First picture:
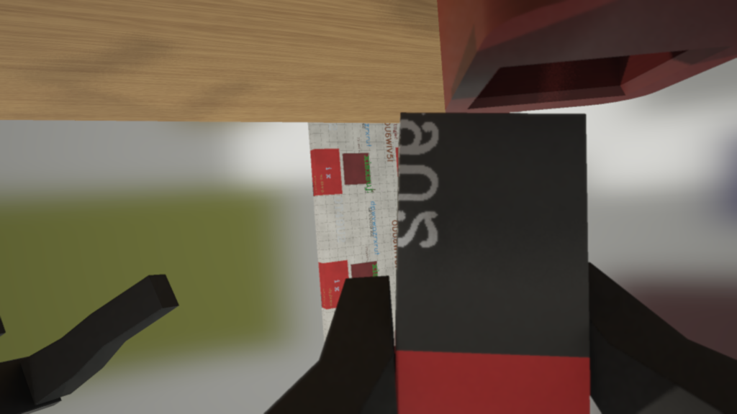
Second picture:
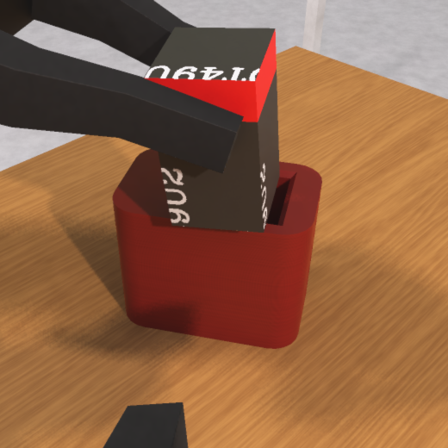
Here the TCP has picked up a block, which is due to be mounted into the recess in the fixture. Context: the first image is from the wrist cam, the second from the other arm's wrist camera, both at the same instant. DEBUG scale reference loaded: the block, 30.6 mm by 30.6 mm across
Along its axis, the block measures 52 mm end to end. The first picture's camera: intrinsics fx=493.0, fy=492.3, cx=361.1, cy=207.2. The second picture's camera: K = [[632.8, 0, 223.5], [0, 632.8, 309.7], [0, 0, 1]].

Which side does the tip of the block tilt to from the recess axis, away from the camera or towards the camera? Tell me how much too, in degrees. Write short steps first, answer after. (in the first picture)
If it were straight, the block would be seen about 83° from end-on
It's seen about 77° from end-on
Its tail end leans 83 - 77 = 6° towards the camera, so its tip points away from the camera
Final answer: 6° away
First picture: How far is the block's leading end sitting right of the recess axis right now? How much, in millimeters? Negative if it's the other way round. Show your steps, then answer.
Tip at (476, 133), recess at (573, 83)
Gap along the axis ≈ 8.3 mm
Pushed straight in, it lands at (473, 91)
Its miss has a component of 100.6 px left
Scale that way ≈ 5.38 px/mm
Offset = 100.6 / 5.38 = 18.7 mm
Final answer: -18.7
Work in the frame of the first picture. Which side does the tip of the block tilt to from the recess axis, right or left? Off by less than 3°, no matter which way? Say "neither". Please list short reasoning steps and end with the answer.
Tip at (476, 133)
50 mm back along its center line: (475, 392)
If it were straight, that would be at (495, 385)
The difference has a component of 17.3 px left
At about 5.29 px/mm, that's 17.3 / 5.29 = 3.3 mm
Its tail end leans asin(3.3 / 50) = 4° that way, so its tip points right
Final answer: Right
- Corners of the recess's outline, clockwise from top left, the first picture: (509, 69), (712, 50), (620, 94), (476, 106)
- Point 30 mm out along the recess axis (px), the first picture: (584, 235)
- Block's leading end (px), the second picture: (227, 200)
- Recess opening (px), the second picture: (241, 190)
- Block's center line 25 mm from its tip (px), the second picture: (220, 135)
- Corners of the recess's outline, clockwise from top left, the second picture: (209, 163), (291, 174), (277, 221), (187, 208)
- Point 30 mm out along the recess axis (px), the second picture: (244, 114)
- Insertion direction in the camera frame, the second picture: [-0.02, 0.73, 0.69]
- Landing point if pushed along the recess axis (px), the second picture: (227, 220)
